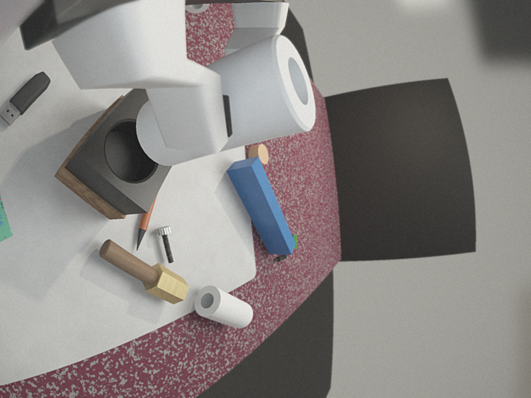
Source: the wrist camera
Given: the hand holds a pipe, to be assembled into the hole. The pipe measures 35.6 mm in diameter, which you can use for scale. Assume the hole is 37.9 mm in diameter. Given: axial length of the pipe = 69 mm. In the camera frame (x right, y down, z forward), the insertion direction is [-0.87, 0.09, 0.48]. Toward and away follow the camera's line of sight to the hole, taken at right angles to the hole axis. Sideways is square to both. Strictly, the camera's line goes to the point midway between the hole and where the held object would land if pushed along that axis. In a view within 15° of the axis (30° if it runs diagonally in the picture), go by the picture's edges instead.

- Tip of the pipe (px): [166, 130]
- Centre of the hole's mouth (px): [133, 150]
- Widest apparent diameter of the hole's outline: 61 px
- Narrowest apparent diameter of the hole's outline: 51 px
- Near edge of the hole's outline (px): [109, 163]
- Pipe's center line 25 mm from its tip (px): [202, 114]
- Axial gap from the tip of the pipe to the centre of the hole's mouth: 35.1 mm
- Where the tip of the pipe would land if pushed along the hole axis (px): [132, 148]
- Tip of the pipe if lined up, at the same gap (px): [168, 133]
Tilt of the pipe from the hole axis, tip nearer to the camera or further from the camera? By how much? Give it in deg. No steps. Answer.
0°
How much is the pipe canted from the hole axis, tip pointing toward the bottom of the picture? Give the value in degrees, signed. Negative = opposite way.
0
